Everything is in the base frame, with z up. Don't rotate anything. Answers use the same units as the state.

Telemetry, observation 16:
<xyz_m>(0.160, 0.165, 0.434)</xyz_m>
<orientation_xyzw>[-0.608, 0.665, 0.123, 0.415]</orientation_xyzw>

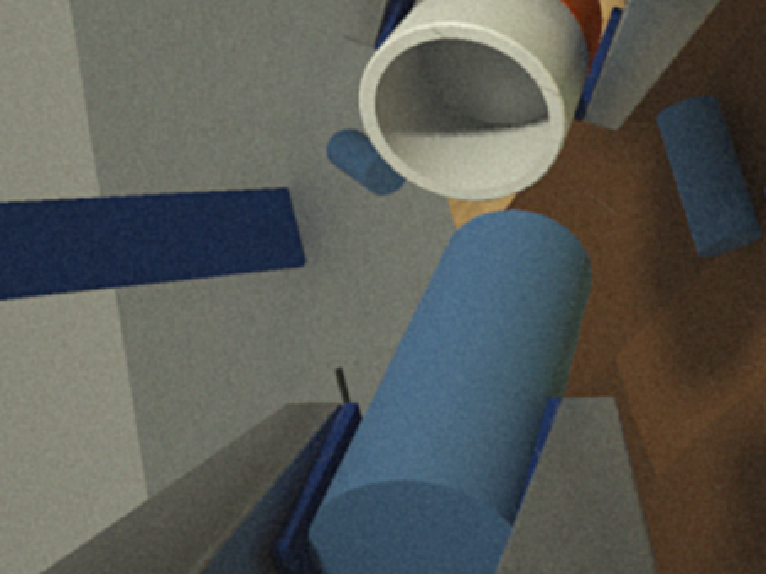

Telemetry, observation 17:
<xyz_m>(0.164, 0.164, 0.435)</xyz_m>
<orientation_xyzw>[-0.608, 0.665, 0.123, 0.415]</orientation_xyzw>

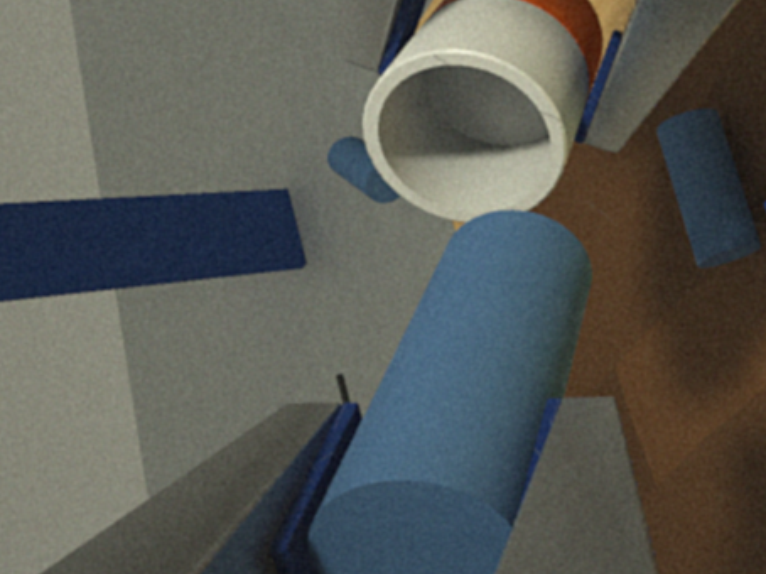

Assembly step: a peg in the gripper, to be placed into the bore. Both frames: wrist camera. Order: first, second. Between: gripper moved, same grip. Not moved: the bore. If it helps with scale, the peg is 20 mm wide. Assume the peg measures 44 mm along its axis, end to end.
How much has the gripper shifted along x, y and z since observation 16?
(0.004, -0.001, 0.001)
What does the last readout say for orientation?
[-0.608, 0.665, 0.123, 0.415]
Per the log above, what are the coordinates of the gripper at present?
(0.164, 0.164, 0.435)
